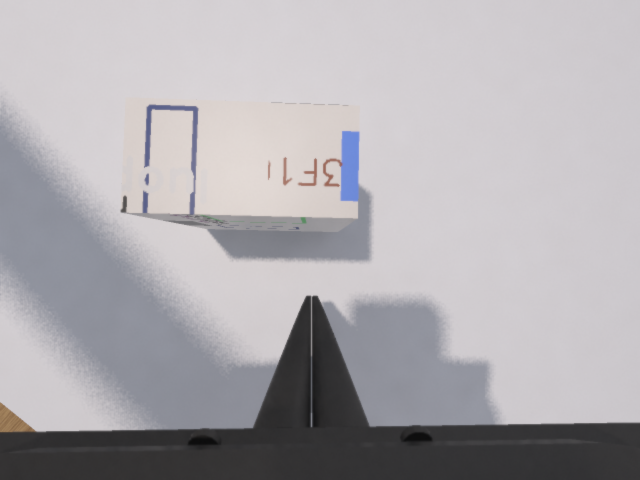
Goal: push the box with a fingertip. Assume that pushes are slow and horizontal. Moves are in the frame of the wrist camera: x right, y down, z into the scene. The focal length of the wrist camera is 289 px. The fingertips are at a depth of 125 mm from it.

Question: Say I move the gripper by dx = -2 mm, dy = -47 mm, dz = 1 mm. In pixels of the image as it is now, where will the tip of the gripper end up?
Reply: [306, 192]

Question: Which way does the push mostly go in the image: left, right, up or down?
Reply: up

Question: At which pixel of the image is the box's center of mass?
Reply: [262, 184]

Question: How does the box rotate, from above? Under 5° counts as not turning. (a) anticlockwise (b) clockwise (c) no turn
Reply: a
